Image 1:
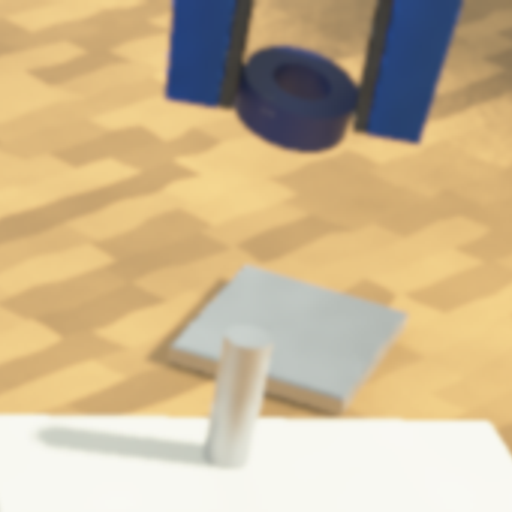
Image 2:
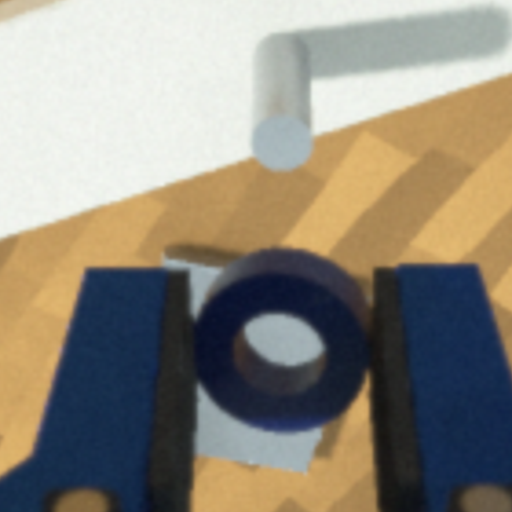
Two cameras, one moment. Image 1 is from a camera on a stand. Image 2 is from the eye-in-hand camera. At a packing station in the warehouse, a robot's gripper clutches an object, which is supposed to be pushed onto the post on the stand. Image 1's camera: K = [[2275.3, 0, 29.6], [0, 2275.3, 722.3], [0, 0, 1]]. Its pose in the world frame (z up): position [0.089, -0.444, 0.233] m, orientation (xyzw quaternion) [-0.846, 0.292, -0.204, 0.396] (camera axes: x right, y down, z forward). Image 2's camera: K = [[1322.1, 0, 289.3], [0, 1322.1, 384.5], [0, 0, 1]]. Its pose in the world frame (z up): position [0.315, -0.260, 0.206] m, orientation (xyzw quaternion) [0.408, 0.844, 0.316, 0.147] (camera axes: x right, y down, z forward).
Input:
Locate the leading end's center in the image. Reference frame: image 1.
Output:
(289, 117)
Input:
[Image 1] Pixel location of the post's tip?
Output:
(248, 336)
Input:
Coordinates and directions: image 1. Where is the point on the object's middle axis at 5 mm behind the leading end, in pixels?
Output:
(297, 93)
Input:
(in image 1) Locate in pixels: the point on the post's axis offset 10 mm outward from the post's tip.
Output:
(258, 288)
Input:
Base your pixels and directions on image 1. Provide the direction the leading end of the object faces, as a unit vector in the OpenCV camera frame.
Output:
[-0.22, 0.63, 0.75]
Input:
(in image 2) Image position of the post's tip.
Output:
(282, 143)
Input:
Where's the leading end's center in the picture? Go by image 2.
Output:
(287, 326)
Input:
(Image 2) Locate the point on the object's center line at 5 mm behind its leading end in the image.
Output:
(281, 345)
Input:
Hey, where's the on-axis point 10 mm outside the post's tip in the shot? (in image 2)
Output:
(282, 180)
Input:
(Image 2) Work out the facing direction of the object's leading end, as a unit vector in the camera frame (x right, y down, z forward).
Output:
[0.13, -0.49, 0.86]
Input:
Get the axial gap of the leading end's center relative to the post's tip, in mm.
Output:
44 mm
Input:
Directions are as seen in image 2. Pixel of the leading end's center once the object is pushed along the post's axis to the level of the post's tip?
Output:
(284, 140)
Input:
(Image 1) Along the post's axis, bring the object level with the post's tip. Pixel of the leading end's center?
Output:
(246, 337)
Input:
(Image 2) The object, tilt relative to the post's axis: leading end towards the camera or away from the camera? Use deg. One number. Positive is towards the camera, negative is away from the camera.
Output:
-11
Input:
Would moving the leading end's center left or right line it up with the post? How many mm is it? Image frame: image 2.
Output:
0 mm
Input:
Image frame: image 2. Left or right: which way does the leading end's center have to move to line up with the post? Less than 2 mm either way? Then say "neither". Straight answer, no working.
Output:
neither
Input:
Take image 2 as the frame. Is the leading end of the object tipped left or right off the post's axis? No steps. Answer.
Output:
Right
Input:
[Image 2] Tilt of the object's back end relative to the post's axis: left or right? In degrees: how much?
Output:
Left, 8°
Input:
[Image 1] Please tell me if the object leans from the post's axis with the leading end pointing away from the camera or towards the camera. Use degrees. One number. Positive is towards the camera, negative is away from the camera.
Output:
-11
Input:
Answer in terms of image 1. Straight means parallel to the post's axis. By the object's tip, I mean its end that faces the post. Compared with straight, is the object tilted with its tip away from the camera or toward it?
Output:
It's tilted with its tip away from the camera.
